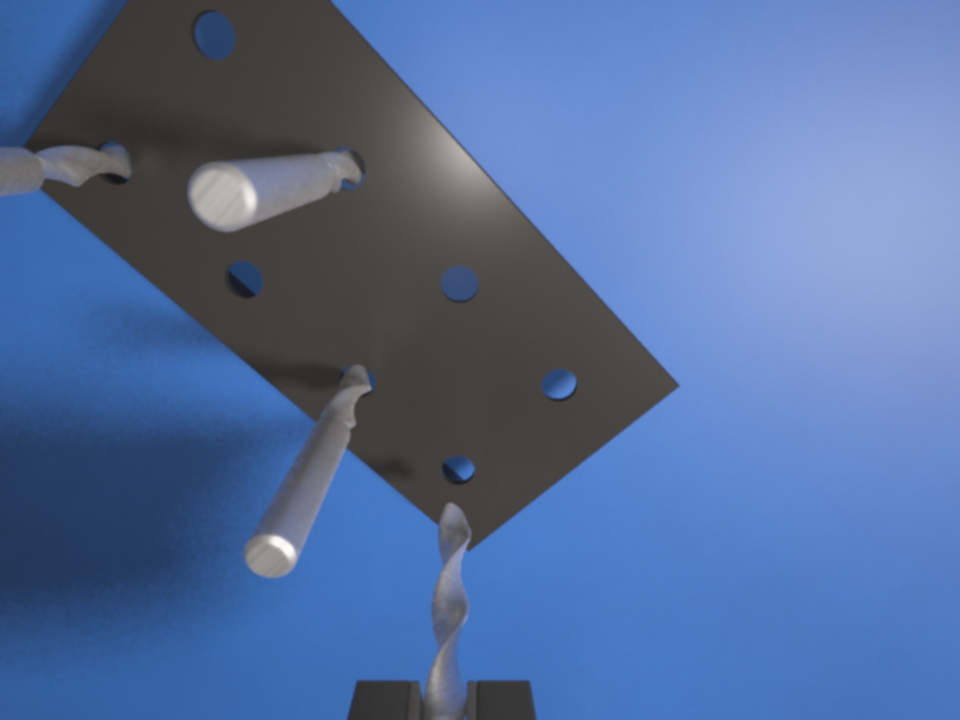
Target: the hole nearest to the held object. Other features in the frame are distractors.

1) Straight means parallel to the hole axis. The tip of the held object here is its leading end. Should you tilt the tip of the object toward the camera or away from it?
away
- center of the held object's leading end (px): (455, 513)
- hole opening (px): (457, 470)
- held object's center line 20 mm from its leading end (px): (451, 595)
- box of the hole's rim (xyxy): [441, 456, 474, 485]
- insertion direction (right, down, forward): [0.00, -0.36, 0.93]
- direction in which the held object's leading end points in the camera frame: [0.00, -0.50, 0.86]
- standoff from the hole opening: 0.0159 m
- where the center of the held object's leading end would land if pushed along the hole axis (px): (458, 472)
